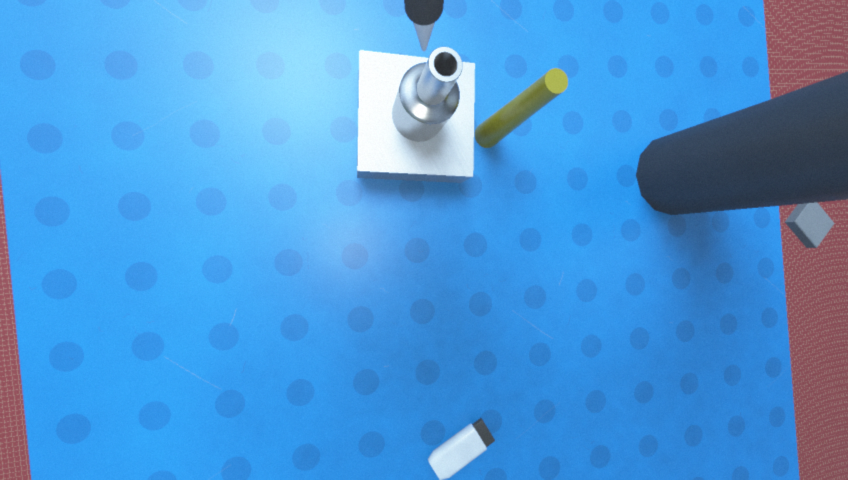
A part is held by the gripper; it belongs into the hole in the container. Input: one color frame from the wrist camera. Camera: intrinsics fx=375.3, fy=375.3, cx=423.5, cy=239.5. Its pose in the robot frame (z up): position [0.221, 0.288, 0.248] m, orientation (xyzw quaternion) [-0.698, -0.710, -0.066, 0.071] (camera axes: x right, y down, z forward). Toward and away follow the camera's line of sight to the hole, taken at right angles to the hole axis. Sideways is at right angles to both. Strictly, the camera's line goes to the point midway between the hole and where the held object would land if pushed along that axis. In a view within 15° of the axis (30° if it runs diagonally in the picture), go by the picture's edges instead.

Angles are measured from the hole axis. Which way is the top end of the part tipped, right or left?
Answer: It's tipped left.

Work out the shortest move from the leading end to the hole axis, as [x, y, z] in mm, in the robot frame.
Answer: [0.2, 12.2, 0.0]

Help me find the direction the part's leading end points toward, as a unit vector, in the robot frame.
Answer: [-0.01, 0.19, -0.98]

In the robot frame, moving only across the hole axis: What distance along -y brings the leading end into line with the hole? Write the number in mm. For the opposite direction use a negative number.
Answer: -12

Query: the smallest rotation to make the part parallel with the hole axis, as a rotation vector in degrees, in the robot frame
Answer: [-11, 0, 0]

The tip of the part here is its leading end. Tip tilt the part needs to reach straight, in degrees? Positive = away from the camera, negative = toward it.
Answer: -5°

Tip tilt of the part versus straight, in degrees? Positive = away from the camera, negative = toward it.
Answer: +5°

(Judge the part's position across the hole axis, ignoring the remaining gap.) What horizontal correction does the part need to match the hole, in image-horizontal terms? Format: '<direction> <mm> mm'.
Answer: right 11 mm

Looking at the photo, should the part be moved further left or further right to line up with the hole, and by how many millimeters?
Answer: Further right, 11 mm
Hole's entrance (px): (445, 64)
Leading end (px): (424, 48)
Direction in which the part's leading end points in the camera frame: [0.00, 0.00, 1.00]
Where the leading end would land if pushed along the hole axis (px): (419, 60)
